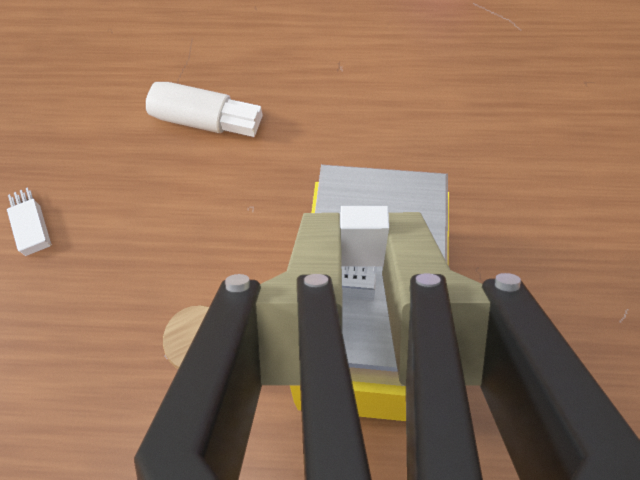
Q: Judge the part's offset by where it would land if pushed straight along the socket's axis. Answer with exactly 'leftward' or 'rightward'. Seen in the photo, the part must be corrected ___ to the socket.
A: leftward

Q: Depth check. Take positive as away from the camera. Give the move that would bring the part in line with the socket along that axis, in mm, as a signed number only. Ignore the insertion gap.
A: +3

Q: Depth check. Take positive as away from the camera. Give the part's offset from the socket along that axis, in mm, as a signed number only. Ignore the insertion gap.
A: -3

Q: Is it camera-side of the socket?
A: Yes.

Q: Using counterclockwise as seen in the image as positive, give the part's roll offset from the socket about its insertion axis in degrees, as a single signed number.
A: 6

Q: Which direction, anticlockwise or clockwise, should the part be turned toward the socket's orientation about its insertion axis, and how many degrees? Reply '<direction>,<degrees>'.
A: clockwise,6
